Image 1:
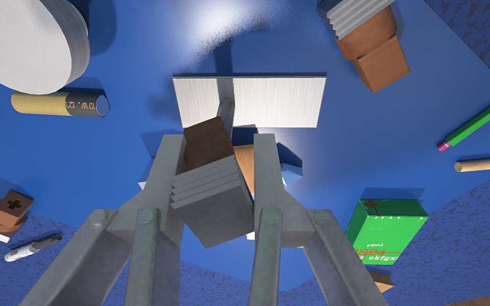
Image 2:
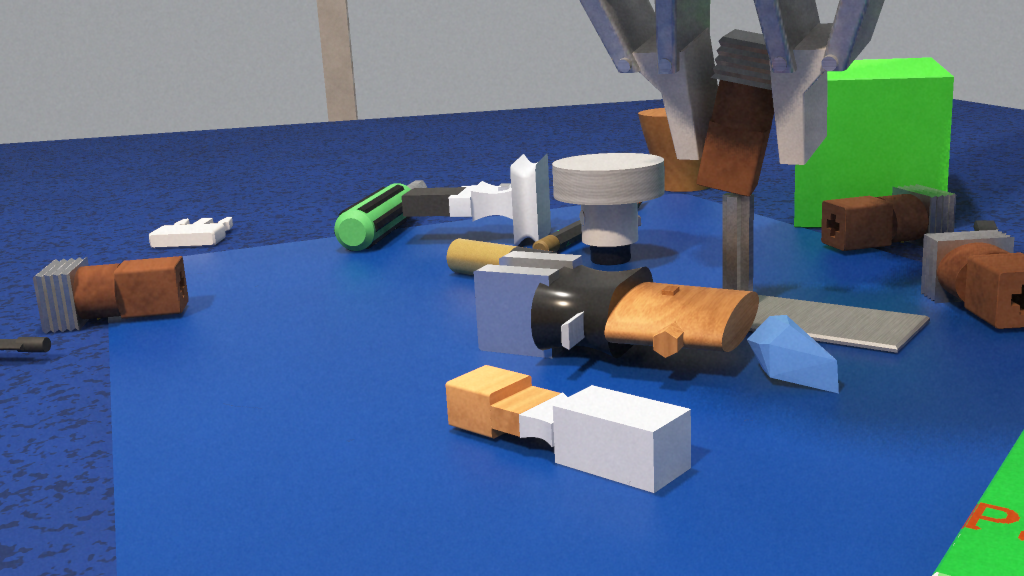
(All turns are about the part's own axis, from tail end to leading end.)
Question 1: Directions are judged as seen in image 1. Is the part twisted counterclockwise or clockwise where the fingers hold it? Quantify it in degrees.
counterclockwise, 15 degrees

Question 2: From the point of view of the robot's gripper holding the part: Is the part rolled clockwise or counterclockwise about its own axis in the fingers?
counterclockwise
